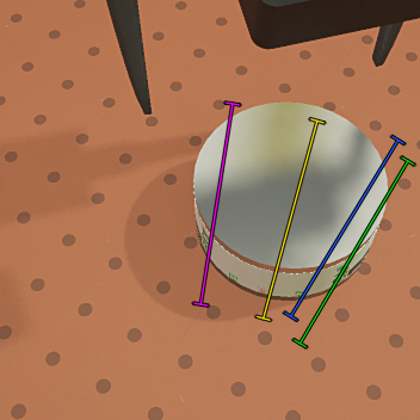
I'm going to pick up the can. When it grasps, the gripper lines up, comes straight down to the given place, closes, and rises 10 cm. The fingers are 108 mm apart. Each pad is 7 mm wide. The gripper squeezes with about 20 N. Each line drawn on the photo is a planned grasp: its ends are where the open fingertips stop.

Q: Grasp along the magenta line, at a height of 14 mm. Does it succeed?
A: No.
